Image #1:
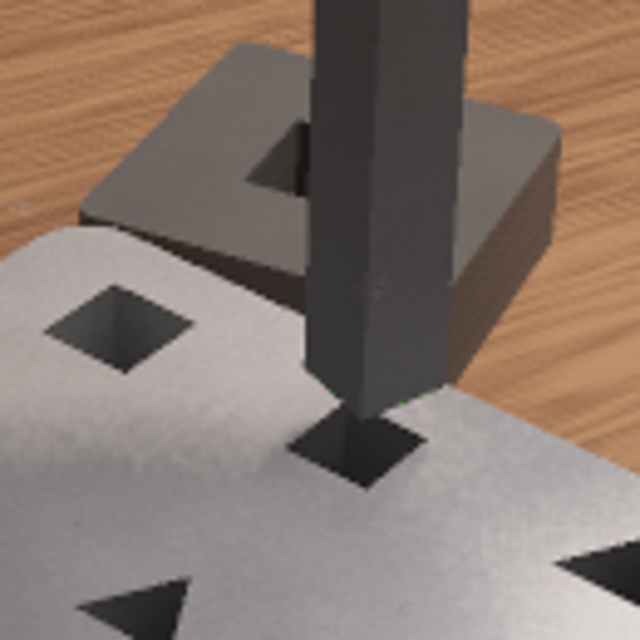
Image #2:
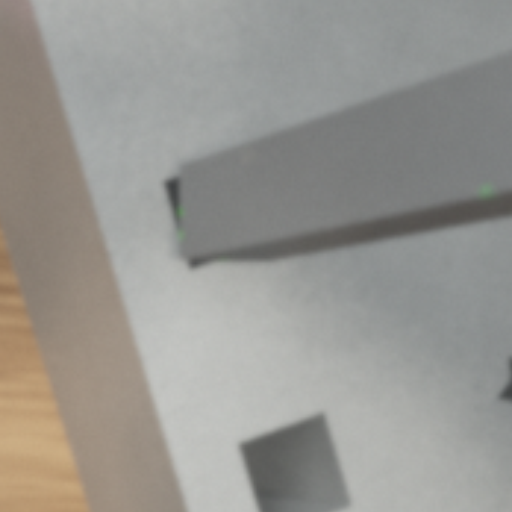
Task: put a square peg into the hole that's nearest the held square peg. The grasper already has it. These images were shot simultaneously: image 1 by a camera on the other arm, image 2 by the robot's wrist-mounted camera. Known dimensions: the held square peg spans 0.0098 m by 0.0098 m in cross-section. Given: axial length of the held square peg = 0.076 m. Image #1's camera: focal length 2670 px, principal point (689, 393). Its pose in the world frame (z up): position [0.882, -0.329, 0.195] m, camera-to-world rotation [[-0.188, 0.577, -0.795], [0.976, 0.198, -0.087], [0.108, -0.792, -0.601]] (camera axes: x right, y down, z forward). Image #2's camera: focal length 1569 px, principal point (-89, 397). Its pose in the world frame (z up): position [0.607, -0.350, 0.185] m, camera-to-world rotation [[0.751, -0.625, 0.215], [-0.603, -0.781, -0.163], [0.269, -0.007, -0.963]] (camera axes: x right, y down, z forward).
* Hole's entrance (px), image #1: (356, 443)
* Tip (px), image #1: (374, 378)
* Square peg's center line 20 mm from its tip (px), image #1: (382, 207)
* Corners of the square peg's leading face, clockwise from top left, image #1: (303, 368), (386, 336), (444, 387), (361, 420)
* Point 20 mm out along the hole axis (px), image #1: (363, 277)
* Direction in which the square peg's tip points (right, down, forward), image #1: [-0.11, 0.79, 0.60]
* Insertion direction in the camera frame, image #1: [-0.11, 0.79, 0.60]
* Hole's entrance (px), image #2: (216, 212)
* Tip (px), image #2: (222, 214)
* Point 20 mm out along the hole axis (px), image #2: (311, 187)
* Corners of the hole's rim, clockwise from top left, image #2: (162, 180), (243, 155), (269, 243), (189, 270)
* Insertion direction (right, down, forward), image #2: [-0.27, 0.01, 0.96]
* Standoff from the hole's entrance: 6.4 mm
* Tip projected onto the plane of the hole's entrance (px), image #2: (195, 221)
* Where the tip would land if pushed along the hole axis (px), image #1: (371, 429)

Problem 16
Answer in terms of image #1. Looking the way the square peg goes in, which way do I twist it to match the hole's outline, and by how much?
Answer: Counterclockwise, 18°

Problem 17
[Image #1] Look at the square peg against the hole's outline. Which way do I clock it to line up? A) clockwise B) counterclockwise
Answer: B

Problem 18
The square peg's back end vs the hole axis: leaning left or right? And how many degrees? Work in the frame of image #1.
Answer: 0°

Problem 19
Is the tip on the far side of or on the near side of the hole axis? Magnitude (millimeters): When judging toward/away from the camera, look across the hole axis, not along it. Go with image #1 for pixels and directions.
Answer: Far side, 2.3 mm

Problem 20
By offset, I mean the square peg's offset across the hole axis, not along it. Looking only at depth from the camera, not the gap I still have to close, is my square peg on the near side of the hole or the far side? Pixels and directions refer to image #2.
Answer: It's on the near side.
